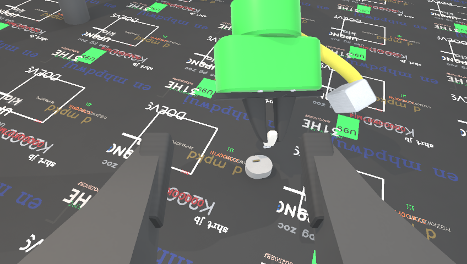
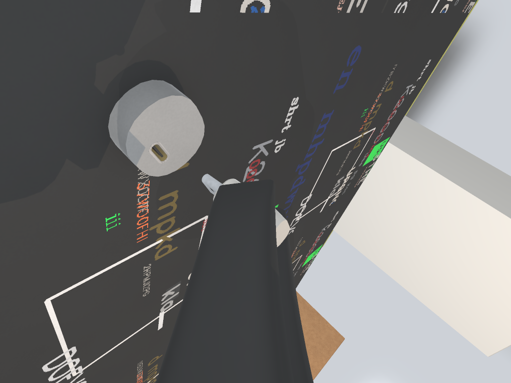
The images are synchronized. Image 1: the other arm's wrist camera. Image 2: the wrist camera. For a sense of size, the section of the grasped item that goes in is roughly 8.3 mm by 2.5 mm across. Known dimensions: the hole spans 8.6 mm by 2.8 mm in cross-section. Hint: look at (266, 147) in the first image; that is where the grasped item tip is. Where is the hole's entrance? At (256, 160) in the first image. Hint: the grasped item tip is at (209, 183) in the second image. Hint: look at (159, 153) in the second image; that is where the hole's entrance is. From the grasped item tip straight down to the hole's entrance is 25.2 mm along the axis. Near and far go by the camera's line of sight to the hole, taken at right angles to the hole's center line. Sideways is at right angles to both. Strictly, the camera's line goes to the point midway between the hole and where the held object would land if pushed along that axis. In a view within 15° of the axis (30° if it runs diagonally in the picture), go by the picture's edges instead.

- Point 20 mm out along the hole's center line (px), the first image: (258, 149)
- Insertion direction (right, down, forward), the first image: [-0.06, 0.69, 0.72]
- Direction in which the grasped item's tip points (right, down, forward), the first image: [-0.17, 0.63, 0.76]
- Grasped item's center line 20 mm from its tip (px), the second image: (266, 224)
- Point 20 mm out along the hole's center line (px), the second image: (199, 191)
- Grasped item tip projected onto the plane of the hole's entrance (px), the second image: (154, 132)
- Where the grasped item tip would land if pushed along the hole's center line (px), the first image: (263, 161)
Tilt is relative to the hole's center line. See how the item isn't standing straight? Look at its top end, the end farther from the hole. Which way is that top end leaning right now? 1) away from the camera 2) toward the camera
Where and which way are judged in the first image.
2
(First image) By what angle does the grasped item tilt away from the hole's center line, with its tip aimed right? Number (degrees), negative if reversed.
-7.2
